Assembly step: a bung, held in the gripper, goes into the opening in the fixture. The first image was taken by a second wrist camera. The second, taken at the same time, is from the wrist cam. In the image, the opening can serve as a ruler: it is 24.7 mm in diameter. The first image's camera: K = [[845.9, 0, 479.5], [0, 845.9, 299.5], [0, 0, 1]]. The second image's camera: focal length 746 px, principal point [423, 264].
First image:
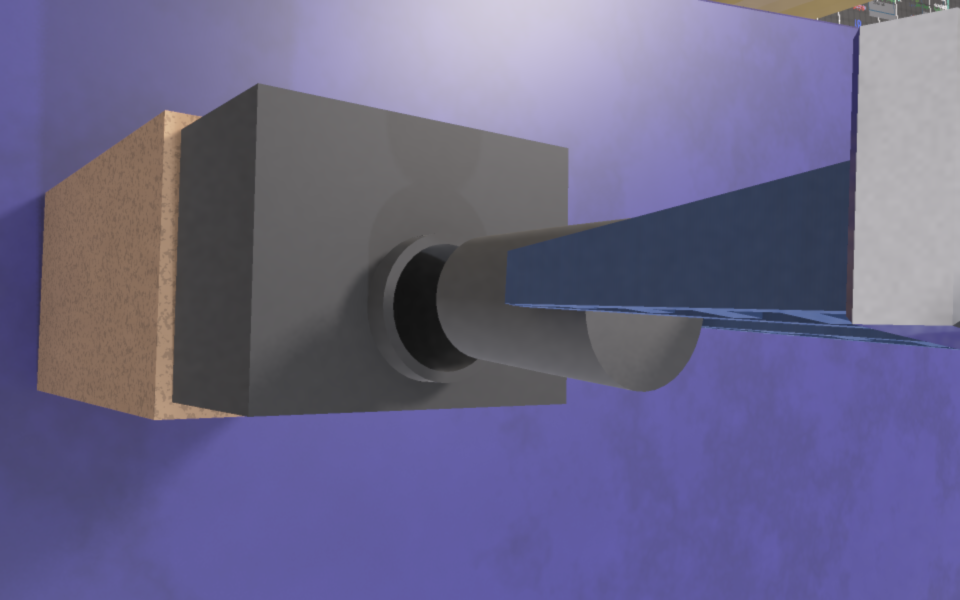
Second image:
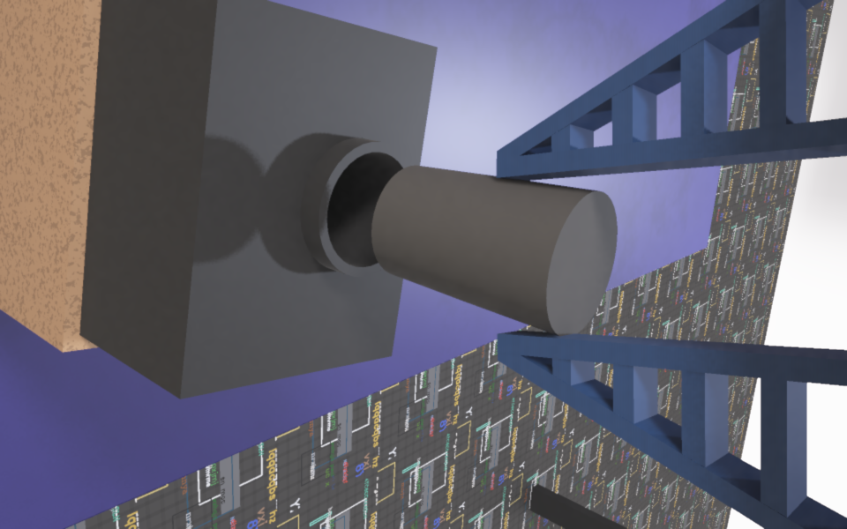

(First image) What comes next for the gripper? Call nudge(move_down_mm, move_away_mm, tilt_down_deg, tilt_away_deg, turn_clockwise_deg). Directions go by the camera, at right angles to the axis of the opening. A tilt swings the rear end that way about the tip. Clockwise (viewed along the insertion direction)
nudge(1.4, -0.3, -4, 0, 0)
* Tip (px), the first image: [487, 297]
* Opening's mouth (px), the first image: [447, 307]
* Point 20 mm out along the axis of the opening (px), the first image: [514, 304]
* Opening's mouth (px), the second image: [371, 210]
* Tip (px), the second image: [409, 221]
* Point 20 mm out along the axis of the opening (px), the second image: [443, 229]
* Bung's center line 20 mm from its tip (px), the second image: [493, 242]
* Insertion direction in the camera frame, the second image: [-0.75, -0.23, 0.62]
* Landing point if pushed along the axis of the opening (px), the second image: [366, 209]
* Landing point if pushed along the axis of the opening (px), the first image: [448, 300]
